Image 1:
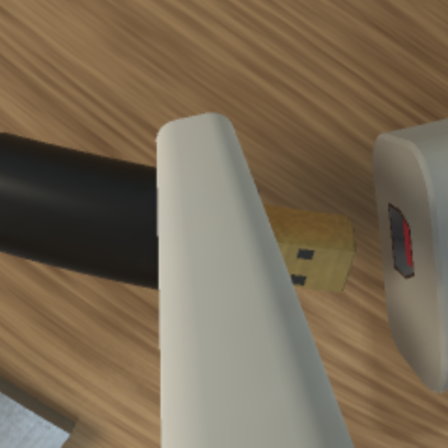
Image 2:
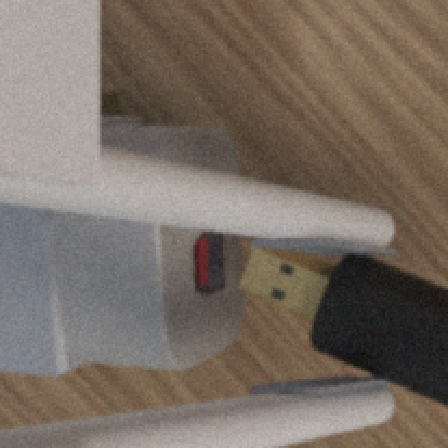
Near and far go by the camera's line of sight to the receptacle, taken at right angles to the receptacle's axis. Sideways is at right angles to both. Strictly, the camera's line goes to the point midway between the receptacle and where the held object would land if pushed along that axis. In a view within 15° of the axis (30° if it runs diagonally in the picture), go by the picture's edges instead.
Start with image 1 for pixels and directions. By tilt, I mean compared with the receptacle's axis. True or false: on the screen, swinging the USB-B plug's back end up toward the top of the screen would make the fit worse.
True

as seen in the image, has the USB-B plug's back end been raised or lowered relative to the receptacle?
it's been raised.

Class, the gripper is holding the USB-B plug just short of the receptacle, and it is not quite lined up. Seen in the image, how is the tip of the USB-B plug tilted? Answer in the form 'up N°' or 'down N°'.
down 18°
